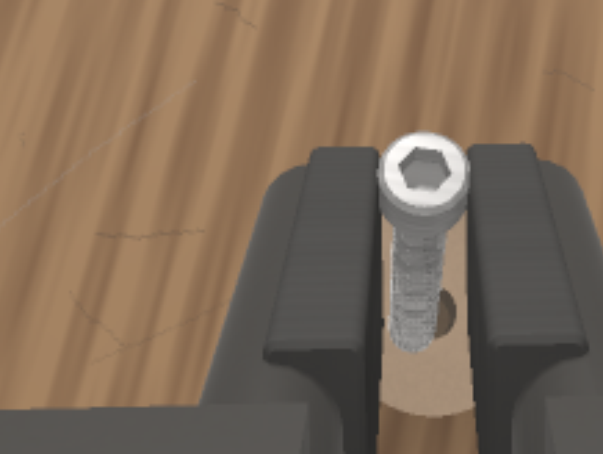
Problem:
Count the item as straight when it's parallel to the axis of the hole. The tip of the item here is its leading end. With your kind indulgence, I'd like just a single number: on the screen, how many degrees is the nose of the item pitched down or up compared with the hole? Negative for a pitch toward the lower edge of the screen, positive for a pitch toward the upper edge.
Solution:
-20°
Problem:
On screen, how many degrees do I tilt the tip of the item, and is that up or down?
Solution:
20°, up
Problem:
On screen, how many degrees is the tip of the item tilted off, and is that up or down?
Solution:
20°, down
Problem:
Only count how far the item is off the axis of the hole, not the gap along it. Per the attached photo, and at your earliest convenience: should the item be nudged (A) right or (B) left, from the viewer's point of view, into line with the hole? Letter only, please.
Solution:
A
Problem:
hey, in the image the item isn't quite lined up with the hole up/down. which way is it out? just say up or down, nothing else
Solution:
down
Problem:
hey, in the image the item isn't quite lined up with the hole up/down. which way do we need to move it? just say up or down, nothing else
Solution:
up
